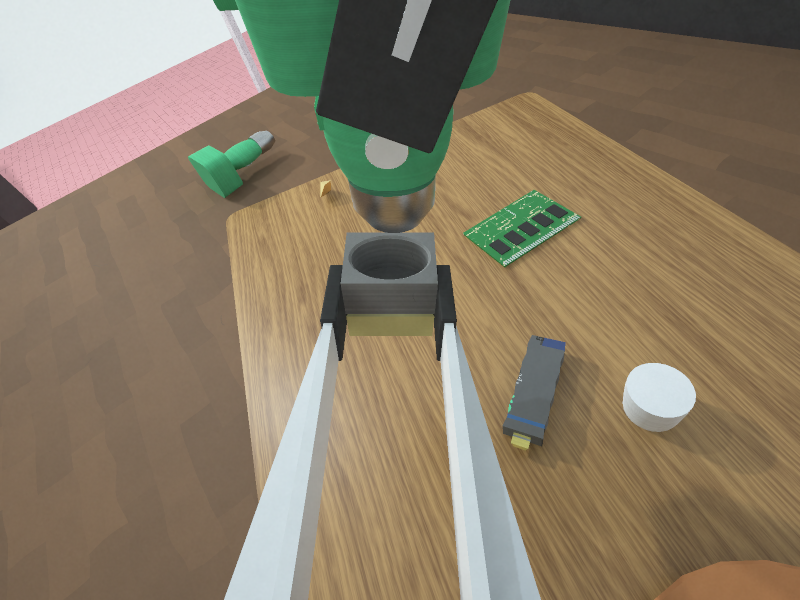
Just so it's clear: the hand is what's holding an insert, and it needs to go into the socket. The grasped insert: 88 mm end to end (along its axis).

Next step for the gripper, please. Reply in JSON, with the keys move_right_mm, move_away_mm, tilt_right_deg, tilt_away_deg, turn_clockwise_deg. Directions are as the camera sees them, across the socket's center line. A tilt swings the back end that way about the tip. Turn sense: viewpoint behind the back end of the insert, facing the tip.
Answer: {"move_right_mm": -2.3, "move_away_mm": 0.1, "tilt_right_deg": 3, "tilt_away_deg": 8, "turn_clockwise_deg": 0}
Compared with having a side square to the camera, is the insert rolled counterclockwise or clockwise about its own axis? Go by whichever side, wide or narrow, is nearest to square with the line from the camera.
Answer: Clockwise
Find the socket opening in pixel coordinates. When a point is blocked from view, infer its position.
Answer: x=389, y=256
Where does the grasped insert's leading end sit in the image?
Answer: x=395, y=218
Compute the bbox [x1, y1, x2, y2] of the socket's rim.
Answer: [351, 237, 428, 277]
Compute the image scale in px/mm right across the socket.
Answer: 2.5
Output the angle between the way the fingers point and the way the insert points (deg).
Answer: 26°
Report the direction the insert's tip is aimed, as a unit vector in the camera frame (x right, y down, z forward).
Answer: [0.04, 0.51, 0.86]
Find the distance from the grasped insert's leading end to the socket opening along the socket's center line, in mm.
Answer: 19.9 mm
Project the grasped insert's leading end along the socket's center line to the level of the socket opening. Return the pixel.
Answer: x=395, y=256
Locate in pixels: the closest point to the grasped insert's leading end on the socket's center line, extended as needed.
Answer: x=388, y=218
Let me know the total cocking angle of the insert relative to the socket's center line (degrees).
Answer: 9°
